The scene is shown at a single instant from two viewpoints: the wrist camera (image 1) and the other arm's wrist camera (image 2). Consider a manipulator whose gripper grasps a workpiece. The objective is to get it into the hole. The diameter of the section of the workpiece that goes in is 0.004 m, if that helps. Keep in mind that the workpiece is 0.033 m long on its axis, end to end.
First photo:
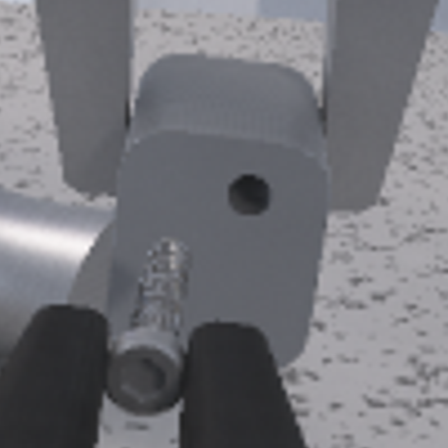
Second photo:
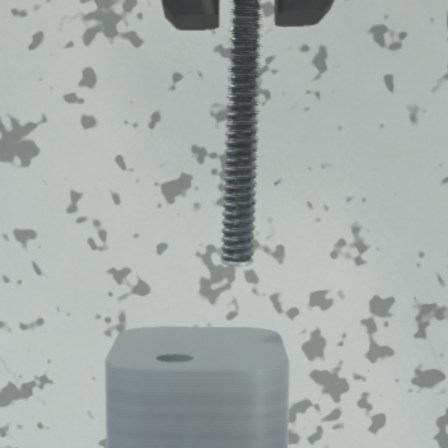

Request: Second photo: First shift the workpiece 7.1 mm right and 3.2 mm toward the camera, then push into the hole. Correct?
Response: Not yet. That move goes the wrong way. Tilt the workpiece's back end 7 degrees away from the camera, pivoting on its tip. Shift the workpiece 7.1 mm left and 3.2 mm toward the camera. Then push it straight in.
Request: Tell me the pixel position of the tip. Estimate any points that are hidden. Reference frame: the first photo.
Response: [169, 258]
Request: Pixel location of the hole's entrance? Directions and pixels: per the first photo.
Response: [249, 195]
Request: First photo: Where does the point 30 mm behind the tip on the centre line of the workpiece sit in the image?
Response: [146, 366]
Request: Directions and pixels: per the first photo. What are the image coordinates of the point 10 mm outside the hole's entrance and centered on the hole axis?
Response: [249, 232]
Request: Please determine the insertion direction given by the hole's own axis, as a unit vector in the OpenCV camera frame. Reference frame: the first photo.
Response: [0.11, -0.49, 0.86]
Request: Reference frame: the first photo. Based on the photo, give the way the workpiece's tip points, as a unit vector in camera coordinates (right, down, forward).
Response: [0.12, -0.39, 0.91]
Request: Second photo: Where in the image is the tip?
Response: [236, 262]
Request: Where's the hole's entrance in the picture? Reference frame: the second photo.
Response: [174, 358]
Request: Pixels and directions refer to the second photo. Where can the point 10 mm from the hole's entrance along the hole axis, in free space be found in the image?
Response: [174, 271]
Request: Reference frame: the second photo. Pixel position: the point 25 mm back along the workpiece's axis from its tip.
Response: [245, 37]
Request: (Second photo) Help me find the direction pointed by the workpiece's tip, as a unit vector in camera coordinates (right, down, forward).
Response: [-0.01, 0.95, 0.31]
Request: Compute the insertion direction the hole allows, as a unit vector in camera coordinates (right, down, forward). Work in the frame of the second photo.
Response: [0.01, 0.98, 0.20]
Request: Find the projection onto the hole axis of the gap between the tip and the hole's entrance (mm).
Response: 10.6 mm
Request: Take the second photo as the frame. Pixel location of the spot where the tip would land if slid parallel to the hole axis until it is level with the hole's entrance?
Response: [236, 352]
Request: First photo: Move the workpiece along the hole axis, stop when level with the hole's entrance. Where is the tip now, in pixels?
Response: [174, 217]
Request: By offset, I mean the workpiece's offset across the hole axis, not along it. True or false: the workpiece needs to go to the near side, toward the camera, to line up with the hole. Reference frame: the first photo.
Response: True
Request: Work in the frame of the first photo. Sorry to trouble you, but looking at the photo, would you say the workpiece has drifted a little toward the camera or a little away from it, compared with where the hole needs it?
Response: away
